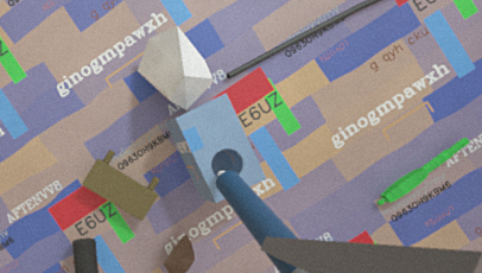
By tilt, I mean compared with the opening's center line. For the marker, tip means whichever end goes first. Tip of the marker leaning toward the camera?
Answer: No
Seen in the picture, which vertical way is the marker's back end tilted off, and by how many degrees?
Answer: Down, 19°
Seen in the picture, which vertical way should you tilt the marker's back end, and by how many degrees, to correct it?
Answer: Up, 19°
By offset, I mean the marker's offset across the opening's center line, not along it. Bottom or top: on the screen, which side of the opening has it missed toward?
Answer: bottom
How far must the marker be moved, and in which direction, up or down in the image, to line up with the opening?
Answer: 5.0 mm up
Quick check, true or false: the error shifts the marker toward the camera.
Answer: True
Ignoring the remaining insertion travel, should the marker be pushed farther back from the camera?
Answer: Yes.
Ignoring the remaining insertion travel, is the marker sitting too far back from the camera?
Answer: No.
